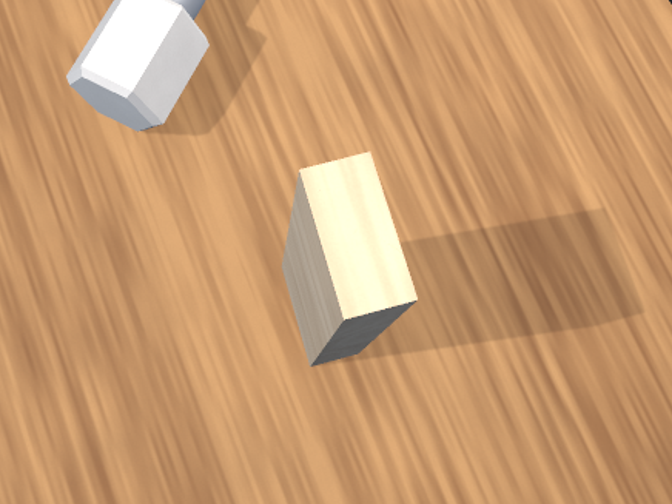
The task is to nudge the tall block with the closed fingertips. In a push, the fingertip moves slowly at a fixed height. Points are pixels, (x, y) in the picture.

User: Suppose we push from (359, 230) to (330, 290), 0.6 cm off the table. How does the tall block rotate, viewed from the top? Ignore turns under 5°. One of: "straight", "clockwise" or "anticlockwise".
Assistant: anticlockwise
